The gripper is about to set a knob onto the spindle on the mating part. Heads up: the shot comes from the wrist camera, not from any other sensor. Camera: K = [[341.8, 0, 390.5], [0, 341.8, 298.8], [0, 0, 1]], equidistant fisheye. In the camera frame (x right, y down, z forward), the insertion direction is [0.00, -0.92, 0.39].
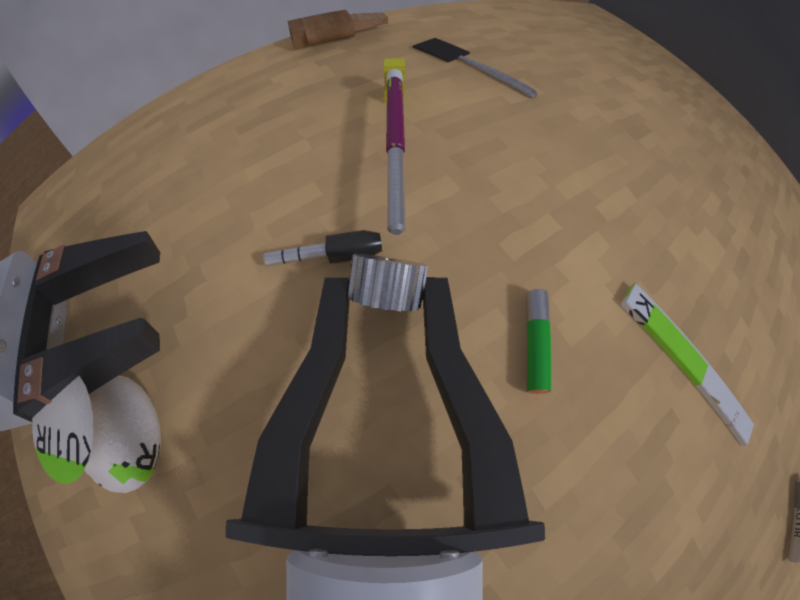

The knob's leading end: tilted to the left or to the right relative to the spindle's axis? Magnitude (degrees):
9° right
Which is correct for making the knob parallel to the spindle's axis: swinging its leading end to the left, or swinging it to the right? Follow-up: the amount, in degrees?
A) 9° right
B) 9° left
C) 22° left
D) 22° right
B
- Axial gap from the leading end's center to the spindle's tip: 12.9 mm
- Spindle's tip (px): (396, 232)
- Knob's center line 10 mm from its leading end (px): (386, 285)
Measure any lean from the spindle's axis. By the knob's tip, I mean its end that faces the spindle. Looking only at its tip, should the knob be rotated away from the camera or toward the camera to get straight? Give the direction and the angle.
Away from the camera, 33°
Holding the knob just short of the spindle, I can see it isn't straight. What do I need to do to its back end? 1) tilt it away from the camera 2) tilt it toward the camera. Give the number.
2
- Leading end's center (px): (390, 259)
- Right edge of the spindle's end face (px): (401, 232)
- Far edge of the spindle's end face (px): (396, 235)
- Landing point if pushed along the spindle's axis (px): (390, 231)
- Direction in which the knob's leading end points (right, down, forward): [0.15, -0.97, -0.18]
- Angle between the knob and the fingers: 44°
